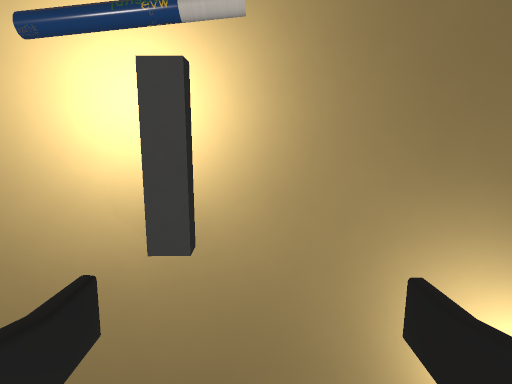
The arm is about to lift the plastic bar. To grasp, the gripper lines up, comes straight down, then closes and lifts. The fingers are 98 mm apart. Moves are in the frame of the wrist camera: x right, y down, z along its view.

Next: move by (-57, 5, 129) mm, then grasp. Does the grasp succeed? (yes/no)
yes
